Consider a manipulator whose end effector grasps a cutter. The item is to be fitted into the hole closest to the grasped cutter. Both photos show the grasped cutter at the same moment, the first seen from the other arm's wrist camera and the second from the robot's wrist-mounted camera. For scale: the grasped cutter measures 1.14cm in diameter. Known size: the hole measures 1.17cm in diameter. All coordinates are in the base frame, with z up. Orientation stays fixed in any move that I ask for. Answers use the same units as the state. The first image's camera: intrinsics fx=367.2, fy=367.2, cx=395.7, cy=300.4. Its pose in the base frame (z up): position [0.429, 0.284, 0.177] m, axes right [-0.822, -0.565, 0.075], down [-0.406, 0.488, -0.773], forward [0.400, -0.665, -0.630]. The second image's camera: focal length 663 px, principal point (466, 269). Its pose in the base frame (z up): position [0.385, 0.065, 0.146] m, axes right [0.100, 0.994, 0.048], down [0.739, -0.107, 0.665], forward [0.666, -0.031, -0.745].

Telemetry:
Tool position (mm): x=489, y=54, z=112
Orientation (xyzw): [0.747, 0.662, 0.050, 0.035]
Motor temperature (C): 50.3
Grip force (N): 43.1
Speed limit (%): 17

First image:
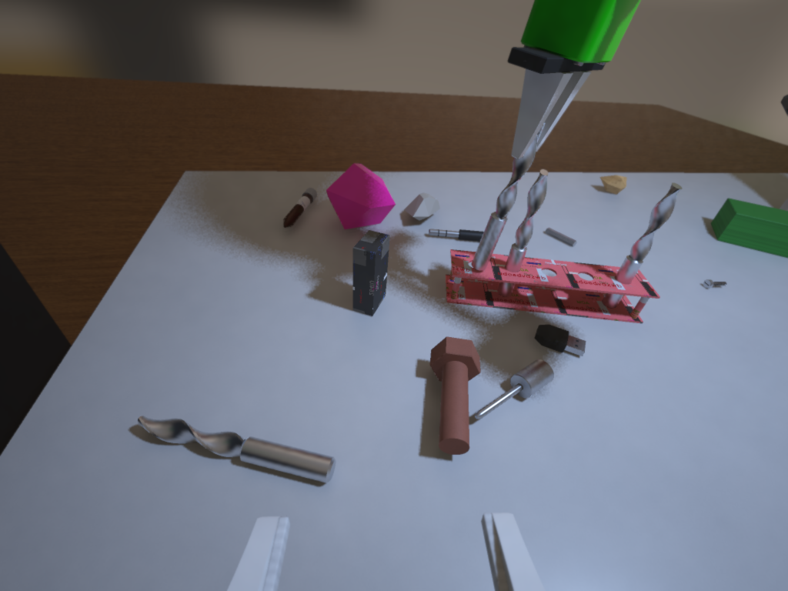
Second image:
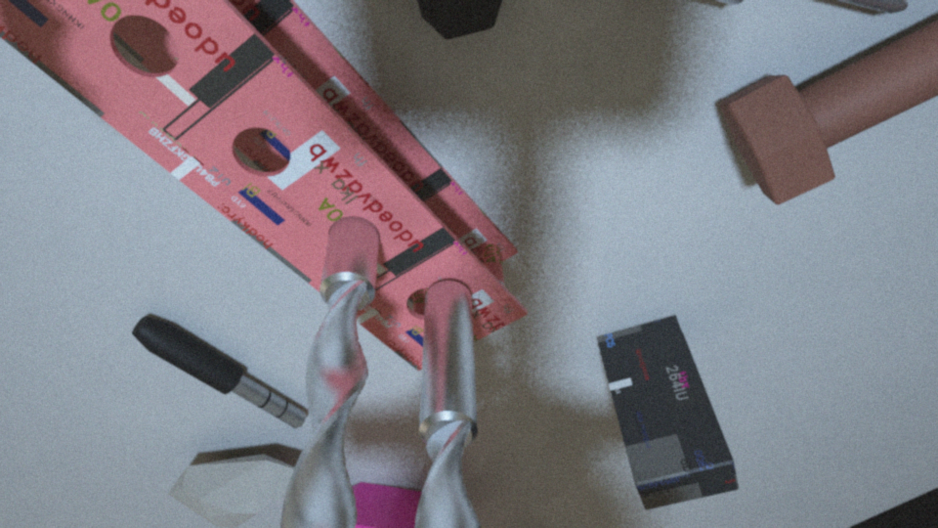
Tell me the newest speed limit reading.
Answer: 17%
